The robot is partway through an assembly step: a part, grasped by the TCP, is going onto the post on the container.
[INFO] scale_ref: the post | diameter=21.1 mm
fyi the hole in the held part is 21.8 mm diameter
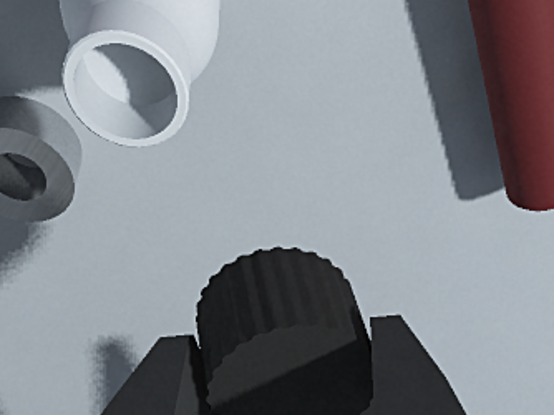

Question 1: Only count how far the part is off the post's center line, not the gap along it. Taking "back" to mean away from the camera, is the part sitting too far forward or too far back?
too far back
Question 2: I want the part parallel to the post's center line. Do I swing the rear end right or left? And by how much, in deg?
left, 6 deg
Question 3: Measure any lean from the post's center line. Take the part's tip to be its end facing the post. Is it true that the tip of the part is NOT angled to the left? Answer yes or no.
no
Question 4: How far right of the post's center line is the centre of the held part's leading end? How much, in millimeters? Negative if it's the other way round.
27.1
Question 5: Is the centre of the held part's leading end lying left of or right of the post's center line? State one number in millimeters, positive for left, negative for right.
-27.1
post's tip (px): (126, 93)
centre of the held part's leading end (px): (277, 313)
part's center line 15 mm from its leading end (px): (291, 372)
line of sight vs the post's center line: 28 deg
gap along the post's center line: 33.7 mm
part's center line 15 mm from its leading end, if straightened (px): (280, 374)
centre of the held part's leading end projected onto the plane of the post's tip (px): (270, 202)
